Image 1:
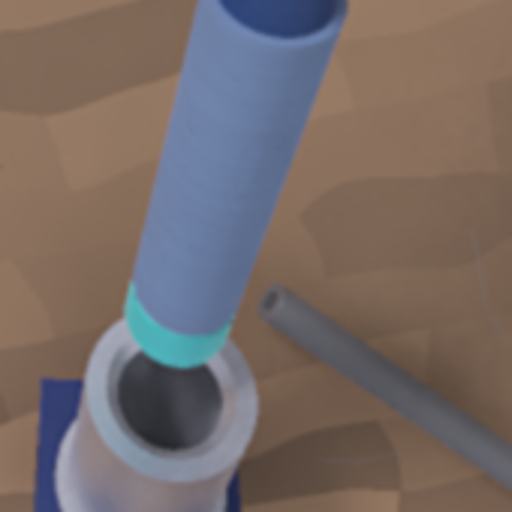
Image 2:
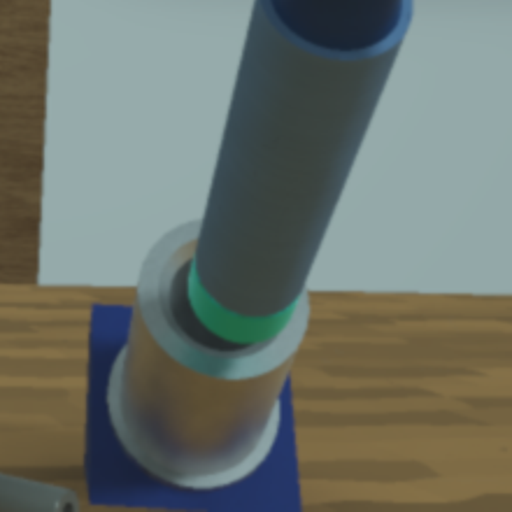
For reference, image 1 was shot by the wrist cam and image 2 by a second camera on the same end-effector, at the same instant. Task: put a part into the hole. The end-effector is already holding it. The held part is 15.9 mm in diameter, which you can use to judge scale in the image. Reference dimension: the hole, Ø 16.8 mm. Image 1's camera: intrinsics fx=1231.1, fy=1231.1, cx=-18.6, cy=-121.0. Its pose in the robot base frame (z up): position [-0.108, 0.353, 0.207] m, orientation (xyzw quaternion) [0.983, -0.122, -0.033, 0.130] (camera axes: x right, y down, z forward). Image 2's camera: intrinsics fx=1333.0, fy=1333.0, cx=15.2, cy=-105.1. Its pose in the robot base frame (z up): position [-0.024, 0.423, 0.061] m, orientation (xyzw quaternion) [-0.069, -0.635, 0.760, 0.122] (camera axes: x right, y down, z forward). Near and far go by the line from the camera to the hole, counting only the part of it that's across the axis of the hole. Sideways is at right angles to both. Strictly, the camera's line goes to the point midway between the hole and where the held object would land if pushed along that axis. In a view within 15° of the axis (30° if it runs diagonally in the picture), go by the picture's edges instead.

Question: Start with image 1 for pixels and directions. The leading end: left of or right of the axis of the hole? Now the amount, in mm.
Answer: 2.7 mm left
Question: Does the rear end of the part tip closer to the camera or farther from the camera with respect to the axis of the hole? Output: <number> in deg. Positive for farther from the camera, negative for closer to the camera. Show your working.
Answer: Leading end at [175, 319]
50 mm back along its center line: [233, 131]
If it were straight, that would be at [229, 148]
The difference has a component of 17.4 px farther from the camera
At about 6.73 px/mm, that's 17.4 / 6.73 = 2.6 mm
Its rear end leans asin(2.6 / 50) = 3° that way, so its leading end points closer to the camera
=> +3
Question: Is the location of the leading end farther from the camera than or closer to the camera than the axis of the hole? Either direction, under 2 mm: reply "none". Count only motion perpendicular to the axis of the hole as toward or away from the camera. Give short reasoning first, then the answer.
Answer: Image 1: leading end at [175, 319], hole at [171, 391]
Image 2: leading end at [241, 293], hole at [223, 295]
Let g be the gap along the axis, d the offset away from image 1's camera, and s the offset to the right in image 1
s ≈ -2.7 mm
In image 1 it looks 9.9 mm out along the axis: 0.38 g + 0.92 d + 0.02 s = 9.9
In image 2 it looks 1.1 mm out along the axis: 0.45 g - 0.89 d + 0.05 s = 1.1
Solving: g = 13.3 mm, d = 5.3 mm
=> farther
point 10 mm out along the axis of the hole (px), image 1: [179, 366]
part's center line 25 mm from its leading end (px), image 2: [264, 218]
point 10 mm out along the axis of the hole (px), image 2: [231, 265]
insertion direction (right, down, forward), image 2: [-0.01, 0.67, 0.74]
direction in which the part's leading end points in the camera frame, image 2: [0.00, 0.63, 0.77]
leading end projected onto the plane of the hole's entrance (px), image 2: [229, 331]
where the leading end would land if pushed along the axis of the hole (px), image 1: [165, 354]
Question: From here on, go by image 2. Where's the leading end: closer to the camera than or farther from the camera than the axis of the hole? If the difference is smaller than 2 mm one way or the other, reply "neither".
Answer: closer
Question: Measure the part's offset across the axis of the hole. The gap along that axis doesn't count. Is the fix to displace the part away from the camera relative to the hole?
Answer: Yes
